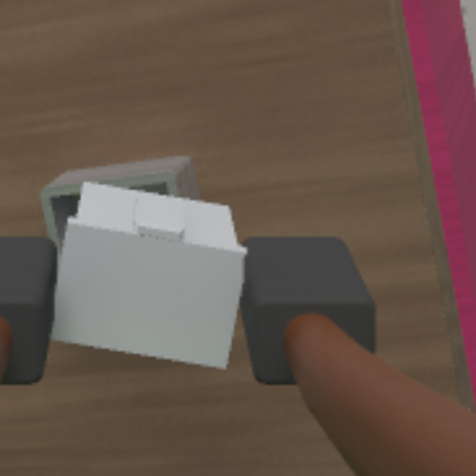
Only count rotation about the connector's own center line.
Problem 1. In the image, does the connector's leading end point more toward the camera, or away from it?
Away
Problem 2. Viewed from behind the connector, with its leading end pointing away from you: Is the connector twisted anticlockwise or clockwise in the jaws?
Clockwise
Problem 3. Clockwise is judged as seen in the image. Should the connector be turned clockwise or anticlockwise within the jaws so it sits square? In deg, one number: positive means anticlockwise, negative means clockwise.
+10
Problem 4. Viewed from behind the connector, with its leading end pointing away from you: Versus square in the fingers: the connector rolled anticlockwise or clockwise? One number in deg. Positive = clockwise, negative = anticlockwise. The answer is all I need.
+10
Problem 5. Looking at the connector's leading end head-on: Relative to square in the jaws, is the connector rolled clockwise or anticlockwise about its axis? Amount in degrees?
Anticlockwise, 10°
